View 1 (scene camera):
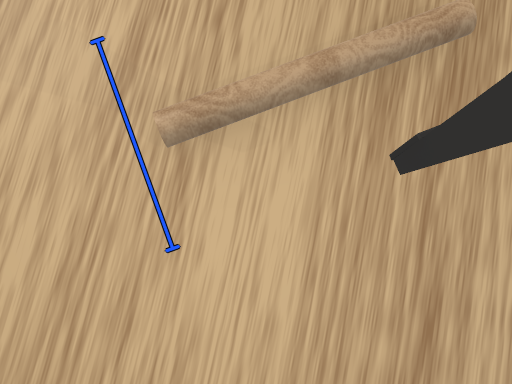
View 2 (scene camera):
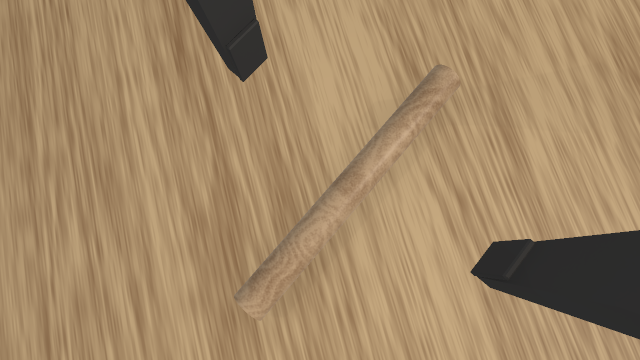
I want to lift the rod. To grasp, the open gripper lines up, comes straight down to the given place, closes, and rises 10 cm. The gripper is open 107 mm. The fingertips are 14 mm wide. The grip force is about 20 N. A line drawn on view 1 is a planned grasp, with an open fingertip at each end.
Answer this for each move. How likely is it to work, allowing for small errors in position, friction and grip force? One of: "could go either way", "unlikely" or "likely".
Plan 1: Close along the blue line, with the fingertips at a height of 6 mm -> unlikely
